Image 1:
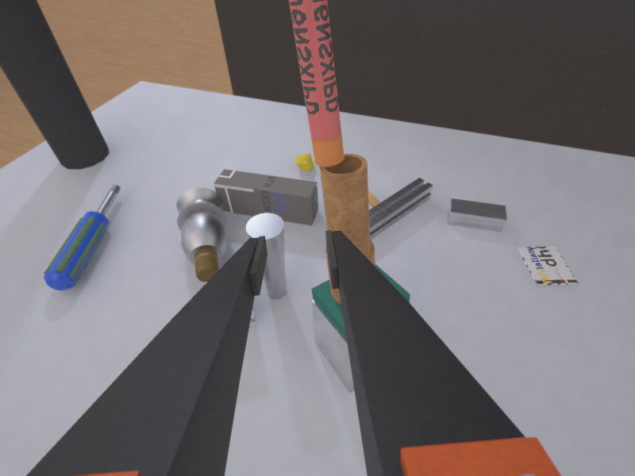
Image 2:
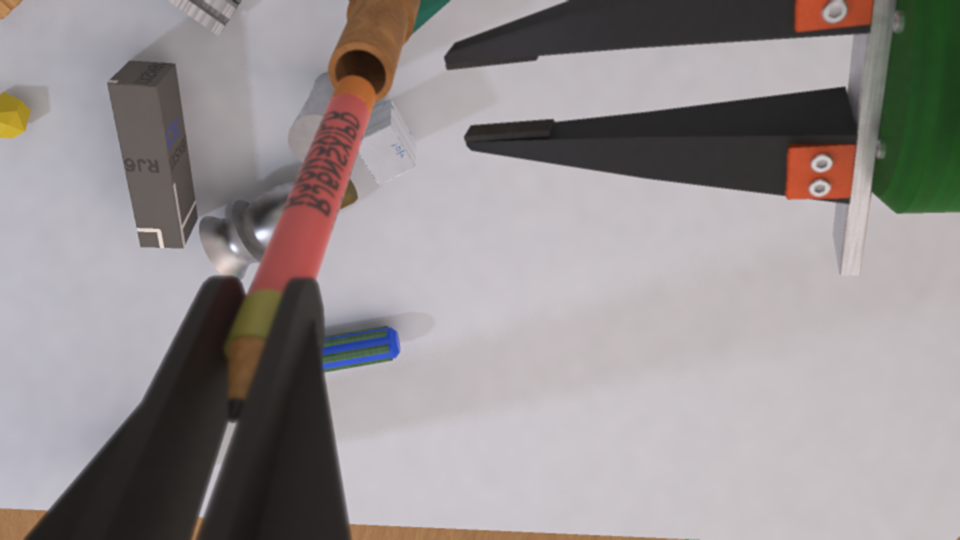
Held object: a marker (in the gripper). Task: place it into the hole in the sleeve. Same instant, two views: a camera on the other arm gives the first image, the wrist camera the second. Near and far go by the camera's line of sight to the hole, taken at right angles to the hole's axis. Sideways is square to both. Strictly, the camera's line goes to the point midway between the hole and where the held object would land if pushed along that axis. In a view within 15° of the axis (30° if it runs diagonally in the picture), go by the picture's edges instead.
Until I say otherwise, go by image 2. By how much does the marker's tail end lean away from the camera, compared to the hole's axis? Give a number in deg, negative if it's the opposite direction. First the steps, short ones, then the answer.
Leading end at (356, 92)
50 mm back along its center line: (319, 189)
If it were straight, that would be at (323, 183)
The difference has a component of 6.9 px away from the camera
At about 3.3 px/mm, that's 6.9 / 3.3 = 2.1 mm
Its tail end leans asin(2.1 / 50) = 2° that way, so its leading end points toward the camera
Final answer: +2
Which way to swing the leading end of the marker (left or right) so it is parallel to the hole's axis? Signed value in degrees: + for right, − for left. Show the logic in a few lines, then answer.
Leading end at (356, 92)
50 mm back along its center line: (319, 189)
If it were straight, that would be at (323, 183)
The difference has a component of 2.1 px left
At about 4.19 px/mm, that's 2.1 / 4.19 = 0.5 mm
Its tail end leans asin(0.5 / 50) = 1° that way, so its leading end points right
Final answer: -1
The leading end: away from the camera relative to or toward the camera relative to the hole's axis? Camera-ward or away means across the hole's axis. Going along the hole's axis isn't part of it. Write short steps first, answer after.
Image 2: leading end at (356, 92), hole at (360, 74)
Image 1: leading end at (329, 161), hole at (343, 164)
Let g be the gap along the axis, d the offset away from image 2's camera, and s the offset to the right in image 2
s ≈ 0.5 mm
In image 2 it looks 5.6 mm out along the axis: 0.44 g + 0.9 d = 5.6
In image 1 it looks 1.6 mm out along the axis: 0.89 g + 0.25 d - 0.39 s = 1.6
Solving: g = 0.3 mm, d = 6.1 mm
Final answer: away
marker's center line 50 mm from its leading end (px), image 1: (311, 24)
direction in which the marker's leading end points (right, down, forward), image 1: [0.14, 0.79, 0.59]
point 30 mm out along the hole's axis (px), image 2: (343, 122)
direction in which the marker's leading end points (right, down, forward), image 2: [0.05, -0.67, 0.74]
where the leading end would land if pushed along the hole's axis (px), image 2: (356, 92)
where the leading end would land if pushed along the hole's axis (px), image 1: (329, 162)
